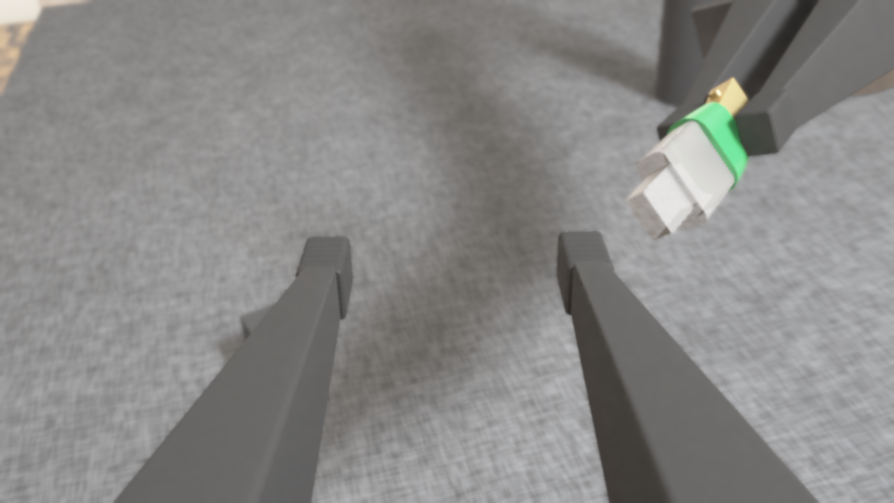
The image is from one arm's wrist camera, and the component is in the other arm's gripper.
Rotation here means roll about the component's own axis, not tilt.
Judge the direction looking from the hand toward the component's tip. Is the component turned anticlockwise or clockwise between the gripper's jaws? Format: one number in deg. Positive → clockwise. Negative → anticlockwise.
+20.3
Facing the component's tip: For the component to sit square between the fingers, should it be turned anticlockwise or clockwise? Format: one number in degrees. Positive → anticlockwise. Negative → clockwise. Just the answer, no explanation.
-20.3
